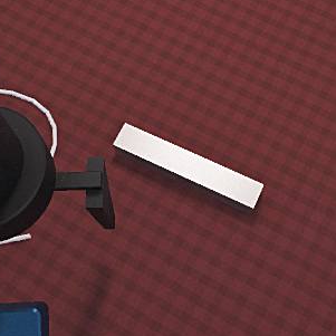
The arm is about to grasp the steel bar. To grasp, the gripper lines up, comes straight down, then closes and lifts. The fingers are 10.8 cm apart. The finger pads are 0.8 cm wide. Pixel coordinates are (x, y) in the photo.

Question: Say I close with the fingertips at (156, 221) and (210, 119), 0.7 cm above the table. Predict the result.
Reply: It's held firmly, and lifts cleanly.
